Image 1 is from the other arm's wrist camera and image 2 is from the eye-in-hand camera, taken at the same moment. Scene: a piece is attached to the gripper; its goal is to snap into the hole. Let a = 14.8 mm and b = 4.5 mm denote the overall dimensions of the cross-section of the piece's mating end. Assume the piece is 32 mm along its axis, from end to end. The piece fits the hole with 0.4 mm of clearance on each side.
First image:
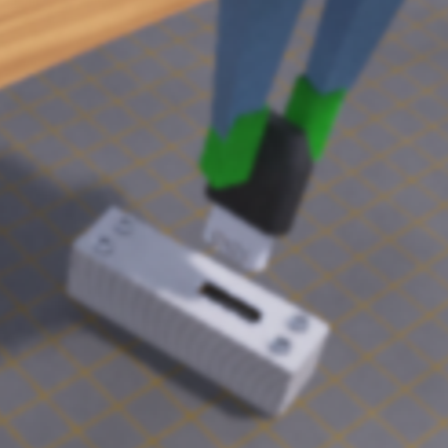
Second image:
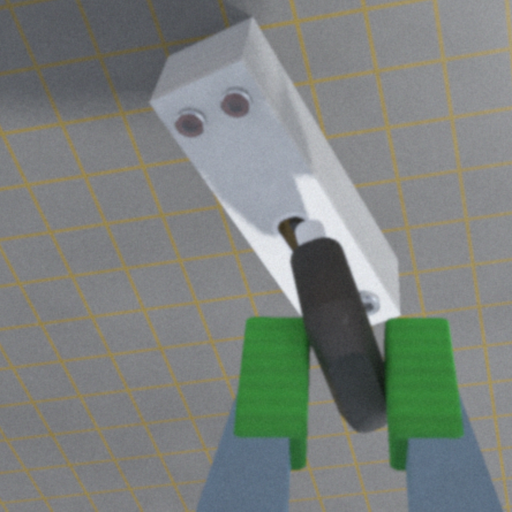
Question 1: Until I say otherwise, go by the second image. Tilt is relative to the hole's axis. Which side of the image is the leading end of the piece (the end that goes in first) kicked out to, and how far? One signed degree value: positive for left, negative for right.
10°
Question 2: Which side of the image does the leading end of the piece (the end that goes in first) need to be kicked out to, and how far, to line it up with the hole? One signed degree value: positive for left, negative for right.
-10°
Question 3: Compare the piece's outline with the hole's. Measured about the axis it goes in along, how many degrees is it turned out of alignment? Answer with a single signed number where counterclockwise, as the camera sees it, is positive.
-10 degrees
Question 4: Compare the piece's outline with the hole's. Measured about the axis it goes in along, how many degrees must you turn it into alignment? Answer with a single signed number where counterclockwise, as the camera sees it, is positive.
+10 degrees
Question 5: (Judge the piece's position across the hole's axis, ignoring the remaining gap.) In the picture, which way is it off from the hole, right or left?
right
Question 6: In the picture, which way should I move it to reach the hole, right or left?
left
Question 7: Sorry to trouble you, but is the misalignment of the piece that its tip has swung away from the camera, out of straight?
Yes
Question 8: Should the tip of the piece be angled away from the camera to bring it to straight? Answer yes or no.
no
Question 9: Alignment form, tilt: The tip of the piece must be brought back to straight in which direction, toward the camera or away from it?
The tip must be brought back 8° toward the camera.
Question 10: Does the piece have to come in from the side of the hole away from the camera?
No
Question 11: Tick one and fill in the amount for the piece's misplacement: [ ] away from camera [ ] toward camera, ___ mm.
Toward camera, 6 mm
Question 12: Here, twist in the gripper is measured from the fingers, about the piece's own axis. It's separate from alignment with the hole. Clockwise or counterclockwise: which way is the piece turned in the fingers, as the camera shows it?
counterclockwise
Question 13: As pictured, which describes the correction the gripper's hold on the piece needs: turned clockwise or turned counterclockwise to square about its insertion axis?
It needs to be turned clockwise.
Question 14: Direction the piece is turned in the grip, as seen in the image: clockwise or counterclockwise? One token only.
counterclockwise
